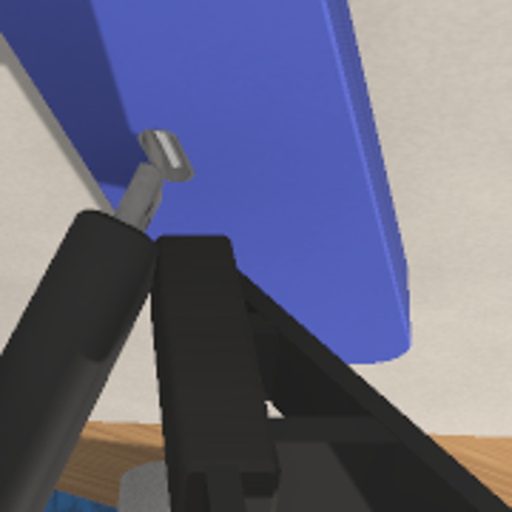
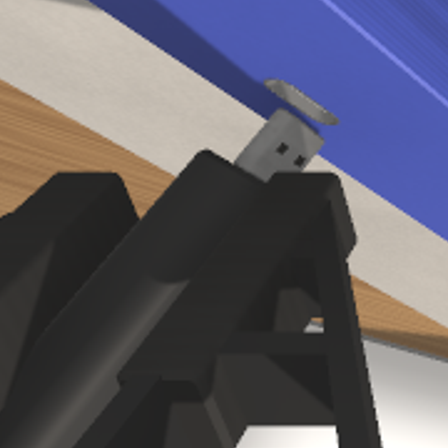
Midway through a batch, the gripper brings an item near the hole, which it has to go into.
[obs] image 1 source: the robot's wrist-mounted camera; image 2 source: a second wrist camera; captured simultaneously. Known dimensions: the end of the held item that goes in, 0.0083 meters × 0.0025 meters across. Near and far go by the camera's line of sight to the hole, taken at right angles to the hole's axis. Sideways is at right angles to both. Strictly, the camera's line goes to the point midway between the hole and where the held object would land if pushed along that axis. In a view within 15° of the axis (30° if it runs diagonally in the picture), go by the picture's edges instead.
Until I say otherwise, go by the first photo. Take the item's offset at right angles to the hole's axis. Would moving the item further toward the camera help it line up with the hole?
Yes
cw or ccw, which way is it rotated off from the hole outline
cw
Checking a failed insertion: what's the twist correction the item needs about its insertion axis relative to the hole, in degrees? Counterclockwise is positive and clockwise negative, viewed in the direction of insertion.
20°
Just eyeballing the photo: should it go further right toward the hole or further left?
It should go further right.
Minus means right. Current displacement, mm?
1 mm
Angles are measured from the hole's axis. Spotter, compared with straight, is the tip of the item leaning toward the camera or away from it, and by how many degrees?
Toward the camera, 6°
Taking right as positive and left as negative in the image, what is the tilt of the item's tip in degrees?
19°
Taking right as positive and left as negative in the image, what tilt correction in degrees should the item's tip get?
-19°
